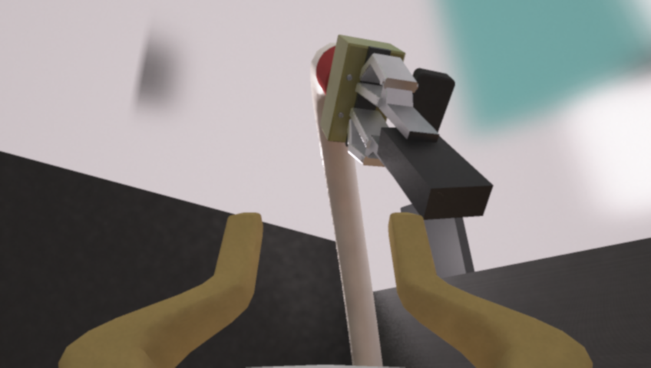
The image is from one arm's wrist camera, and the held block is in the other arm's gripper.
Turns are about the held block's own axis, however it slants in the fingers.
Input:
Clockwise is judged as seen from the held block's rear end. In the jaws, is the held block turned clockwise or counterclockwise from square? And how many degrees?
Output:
clockwise, 7.3 deg
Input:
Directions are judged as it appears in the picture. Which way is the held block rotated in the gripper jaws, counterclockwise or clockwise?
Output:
counterclockwise
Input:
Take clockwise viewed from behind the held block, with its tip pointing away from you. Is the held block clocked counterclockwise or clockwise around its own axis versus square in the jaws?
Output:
clockwise
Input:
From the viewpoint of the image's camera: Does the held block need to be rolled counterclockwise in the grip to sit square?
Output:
no
